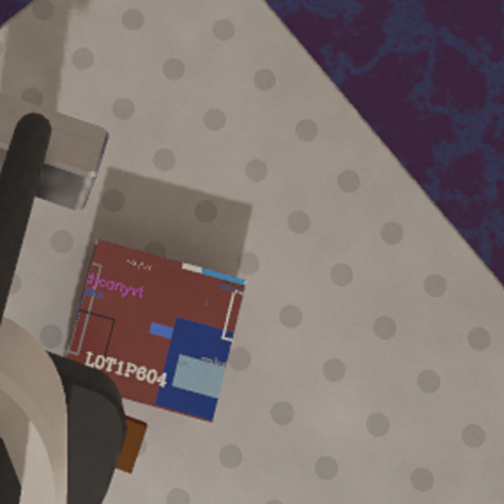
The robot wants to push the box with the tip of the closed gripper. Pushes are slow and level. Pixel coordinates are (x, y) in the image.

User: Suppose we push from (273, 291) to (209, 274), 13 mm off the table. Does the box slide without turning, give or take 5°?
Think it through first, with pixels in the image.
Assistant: In the image, it goes mostly left.
The center of mass is at (152, 327).
The push's line passes above the center of mass.
Pushing left, above the center of mass, turns it counterclockwise.
Answer: No.
